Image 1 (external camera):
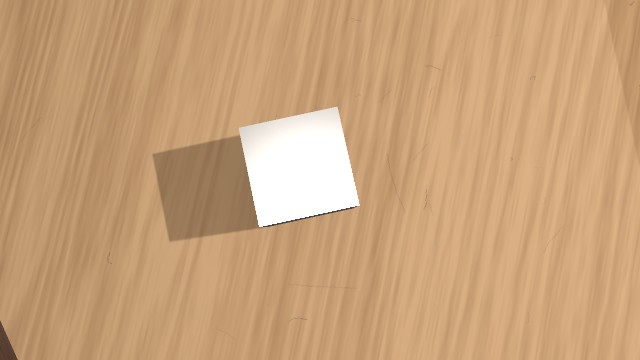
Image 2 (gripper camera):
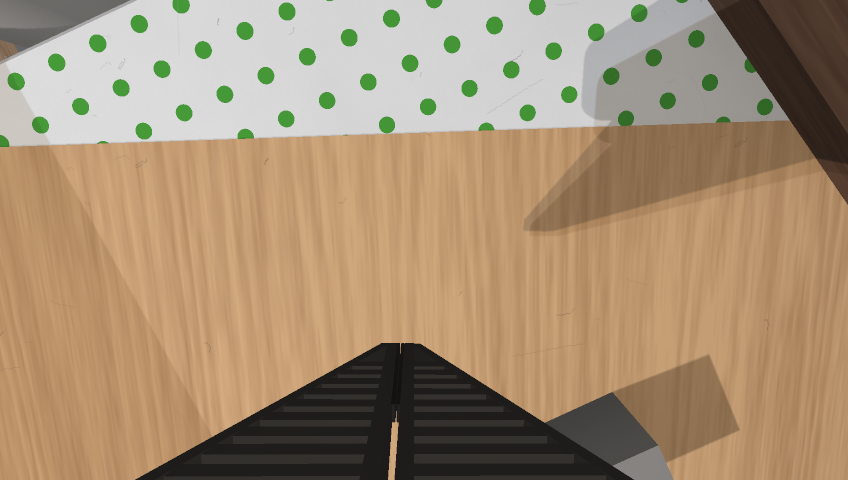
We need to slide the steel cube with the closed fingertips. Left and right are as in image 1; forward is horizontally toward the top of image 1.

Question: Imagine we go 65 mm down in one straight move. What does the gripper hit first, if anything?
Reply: The table
